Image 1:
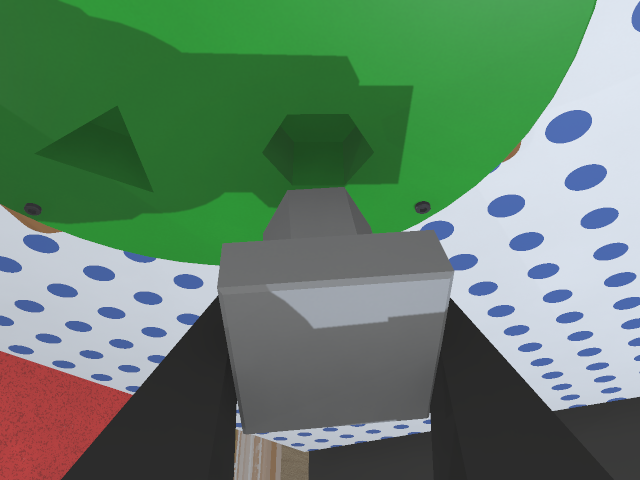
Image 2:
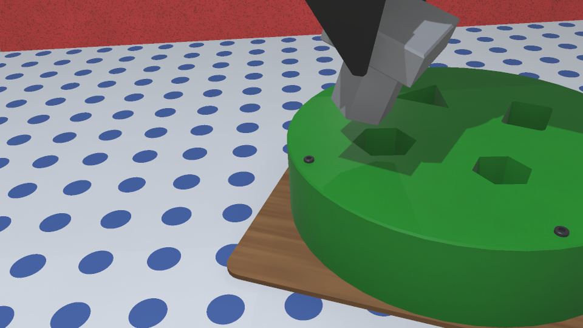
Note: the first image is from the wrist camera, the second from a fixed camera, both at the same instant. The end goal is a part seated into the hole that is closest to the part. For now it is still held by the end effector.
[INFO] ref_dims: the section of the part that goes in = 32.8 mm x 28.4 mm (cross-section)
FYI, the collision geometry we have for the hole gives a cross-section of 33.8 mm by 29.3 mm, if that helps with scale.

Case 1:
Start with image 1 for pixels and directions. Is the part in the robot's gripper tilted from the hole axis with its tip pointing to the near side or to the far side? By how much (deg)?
20° to the far side
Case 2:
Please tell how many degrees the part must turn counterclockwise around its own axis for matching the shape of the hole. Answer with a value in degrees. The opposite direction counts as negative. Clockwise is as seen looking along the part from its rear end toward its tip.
0
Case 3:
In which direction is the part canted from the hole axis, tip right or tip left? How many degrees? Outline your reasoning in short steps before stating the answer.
Tip at [317, 229]
50 mm back along its center line: [335, 351]
If it were straight, that would be at [317, 391]
The difference has a component of 17.8 px right
At about 4.25 px/mm, that's 17.8 / 4.25 = 4.2 mm
Its rear end leans asin(4.2 / 50) = 5° that way, so its tip points left
Answer: 5° left
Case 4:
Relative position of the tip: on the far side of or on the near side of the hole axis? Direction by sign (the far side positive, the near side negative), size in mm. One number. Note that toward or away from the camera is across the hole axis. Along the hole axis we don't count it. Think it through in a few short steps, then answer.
Image 1: tip at [317, 229], hole at [318, 152]
Image 2: tip at [361, 104], hole at [384, 141]
Let g be the gap along the axis, d the offset away from image 1's camera, and s the offset to the right in image 1
s ≈ -0.4 mm
In image 1 it looks 23.0 mm out along the axis: 0.7 g + 0.71 d = 23.0
In image 2 it looks -13.2 mm across the axis (right is positive): -0.93 d - 0.37 s = -13.2
Solving: g = 18.3 mm, d = 14.4 mm
Answer: 14.4
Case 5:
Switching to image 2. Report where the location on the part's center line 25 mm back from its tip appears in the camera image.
[376, 65]
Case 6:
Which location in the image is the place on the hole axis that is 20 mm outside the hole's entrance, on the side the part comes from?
[386, 106]
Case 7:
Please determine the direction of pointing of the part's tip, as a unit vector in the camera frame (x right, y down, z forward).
[-0.20, 0.67, 0.72]
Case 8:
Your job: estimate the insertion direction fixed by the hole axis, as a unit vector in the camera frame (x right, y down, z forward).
[0.05, 0.85, 0.53]
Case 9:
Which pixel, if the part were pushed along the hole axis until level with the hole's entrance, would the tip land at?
[360, 134]
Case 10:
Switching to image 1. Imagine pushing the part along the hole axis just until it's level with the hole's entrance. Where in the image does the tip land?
[317, 184]
